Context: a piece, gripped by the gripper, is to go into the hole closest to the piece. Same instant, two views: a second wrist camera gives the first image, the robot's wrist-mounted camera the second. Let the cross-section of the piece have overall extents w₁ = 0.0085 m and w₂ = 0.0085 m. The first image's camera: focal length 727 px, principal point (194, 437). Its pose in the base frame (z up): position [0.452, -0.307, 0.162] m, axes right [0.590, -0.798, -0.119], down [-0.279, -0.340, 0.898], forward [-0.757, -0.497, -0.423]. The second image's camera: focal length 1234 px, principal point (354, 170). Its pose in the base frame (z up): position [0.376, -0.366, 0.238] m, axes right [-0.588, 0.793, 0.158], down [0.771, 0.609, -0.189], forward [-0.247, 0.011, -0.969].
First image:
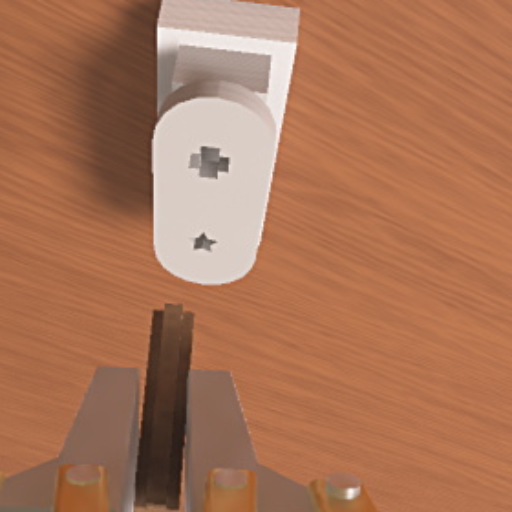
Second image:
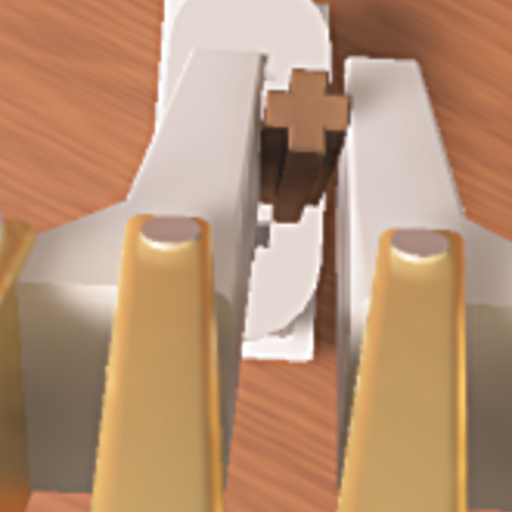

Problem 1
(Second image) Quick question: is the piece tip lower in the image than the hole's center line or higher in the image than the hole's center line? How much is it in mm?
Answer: Lower, 0.7 mm
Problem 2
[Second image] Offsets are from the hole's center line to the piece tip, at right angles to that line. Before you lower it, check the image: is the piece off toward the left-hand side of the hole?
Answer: No
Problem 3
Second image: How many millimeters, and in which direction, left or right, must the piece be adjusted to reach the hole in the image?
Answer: 2.5 mm, left
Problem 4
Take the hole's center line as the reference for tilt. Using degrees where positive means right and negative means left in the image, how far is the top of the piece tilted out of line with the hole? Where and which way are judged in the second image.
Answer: -3°
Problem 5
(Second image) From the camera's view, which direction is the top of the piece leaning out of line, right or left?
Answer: Left
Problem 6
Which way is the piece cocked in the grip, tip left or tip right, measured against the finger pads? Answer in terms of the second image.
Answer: Left
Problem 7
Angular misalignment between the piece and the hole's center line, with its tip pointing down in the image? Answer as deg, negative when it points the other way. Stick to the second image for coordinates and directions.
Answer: +1
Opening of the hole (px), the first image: (208, 162)
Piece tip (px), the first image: (173, 314)
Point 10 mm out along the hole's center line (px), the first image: (204, 195)
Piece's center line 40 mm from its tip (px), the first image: (157, 497)
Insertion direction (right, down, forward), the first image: [0.12, -0.90, 0.42]
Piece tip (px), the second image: (286, 192)
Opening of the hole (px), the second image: (244, 232)
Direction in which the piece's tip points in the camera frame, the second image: [-0.11, 0.21, 0.97]
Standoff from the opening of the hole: 43.6 mm
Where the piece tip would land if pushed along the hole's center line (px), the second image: (259, 236)
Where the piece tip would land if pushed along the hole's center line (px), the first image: (198, 159)
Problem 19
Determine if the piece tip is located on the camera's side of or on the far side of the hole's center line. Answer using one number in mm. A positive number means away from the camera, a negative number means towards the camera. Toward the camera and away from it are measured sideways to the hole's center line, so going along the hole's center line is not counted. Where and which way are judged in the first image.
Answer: -0.4
